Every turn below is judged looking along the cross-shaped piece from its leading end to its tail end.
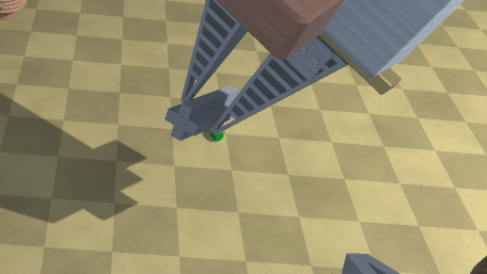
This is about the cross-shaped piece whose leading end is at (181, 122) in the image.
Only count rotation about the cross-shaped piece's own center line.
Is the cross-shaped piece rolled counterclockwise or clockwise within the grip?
Counterclockwise
